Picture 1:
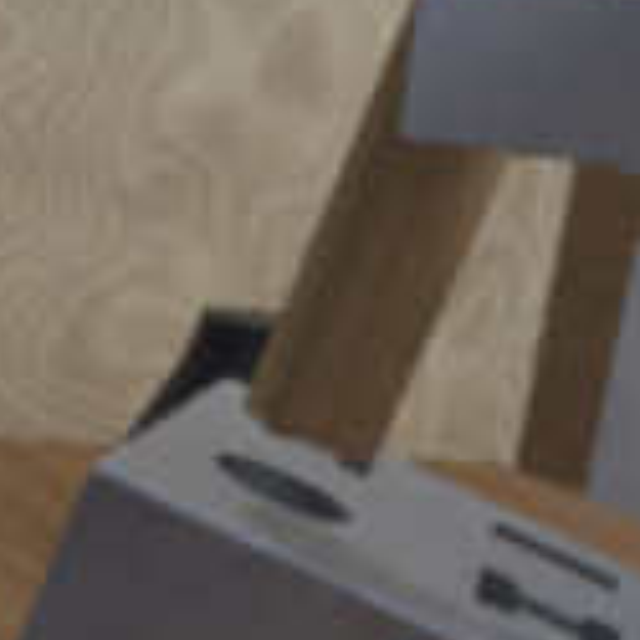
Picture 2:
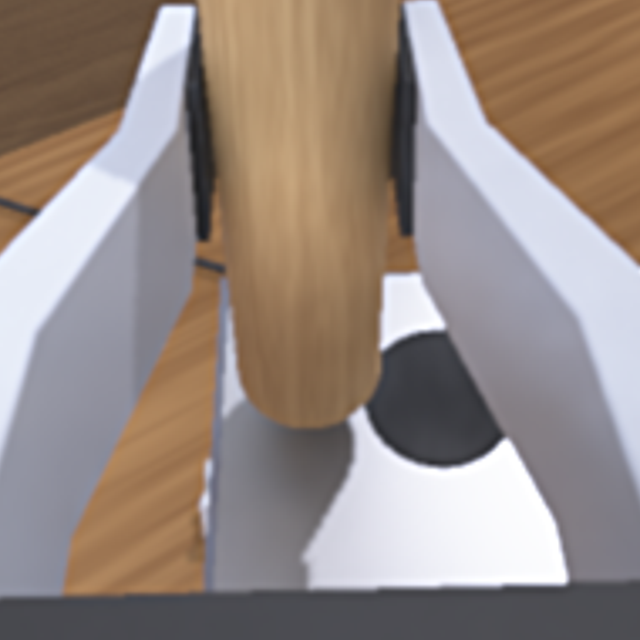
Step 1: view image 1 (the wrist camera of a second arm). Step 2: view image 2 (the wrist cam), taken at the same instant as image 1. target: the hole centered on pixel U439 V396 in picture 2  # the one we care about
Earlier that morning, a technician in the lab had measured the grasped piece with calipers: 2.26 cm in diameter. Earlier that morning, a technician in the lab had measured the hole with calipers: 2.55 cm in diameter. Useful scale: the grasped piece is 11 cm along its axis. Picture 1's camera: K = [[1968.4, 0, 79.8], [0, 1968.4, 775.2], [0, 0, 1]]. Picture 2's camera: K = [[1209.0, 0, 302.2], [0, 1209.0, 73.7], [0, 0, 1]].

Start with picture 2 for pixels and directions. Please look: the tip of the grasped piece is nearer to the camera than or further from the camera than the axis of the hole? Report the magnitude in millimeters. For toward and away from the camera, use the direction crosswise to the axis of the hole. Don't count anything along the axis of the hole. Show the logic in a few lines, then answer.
Picture 2: tip at (308, 362), hole at (439, 396)
Picture 1: tip at (308, 433), hole at (282, 487)
Let g be the gap along the axis, d the offset away from picture 2's camera, and s the offset to the right in picture 2
s ≈ -21.0 mm
In picture 2 it looks 3.3 mm out along the axis: 0.47 g + 0.88 d + 0.09 s = 3.3
In picture 1 it looks 9.3 mm out along the axis: 0.98 g + 0.02 d + 0.21 s = 9.3
Solving: g = 14.0 mm, d = -1.6 mm
Final answer: Nearer, 1.6 mm
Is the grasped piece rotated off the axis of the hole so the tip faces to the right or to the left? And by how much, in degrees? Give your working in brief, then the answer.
Tip at (308, 362)
50 mm back along its center line: (302, 151)
If it were straight, that would be at (287, 161)
The difference has a component of 14.7 px to the right
At about 7.85 px/mm, that's 14.7 / 7.85 = 1.9 mm
Its back end leans asin(1.9 / 50) = 2° that way, so its tip points to the left
Final answer: Left, 2°
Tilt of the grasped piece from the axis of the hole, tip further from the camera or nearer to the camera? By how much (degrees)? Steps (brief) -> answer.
Tip at (308, 362)
50 mm back along its center line: (302, 151)
If it were straight, that would be at (287, 161)
The difference has a component of 10.3 px further from the camera
At about 6.11 px/mm, that's 10.3 / 6.11 = 1.7 mm
Its back end leans asin(1.7 / 50) = 2° that way, so its tip points nearer to the camera
Final answer: Nearer, 2°
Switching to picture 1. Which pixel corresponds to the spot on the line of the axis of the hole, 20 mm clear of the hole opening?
(333, 379)
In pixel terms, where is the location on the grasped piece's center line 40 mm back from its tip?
(415, 185)
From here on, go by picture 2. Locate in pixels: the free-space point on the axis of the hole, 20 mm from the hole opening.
(443, 332)
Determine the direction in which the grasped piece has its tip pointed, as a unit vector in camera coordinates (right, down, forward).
[0.02, 0.71, 0.71]
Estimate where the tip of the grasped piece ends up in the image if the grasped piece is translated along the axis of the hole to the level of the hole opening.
(312, 406)
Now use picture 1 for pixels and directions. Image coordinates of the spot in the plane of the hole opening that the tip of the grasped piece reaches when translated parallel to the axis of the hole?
(270, 513)
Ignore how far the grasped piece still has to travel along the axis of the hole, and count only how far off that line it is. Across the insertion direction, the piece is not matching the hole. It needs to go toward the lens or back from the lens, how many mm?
Back from the lens, 21.0 mm.
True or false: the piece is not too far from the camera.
True
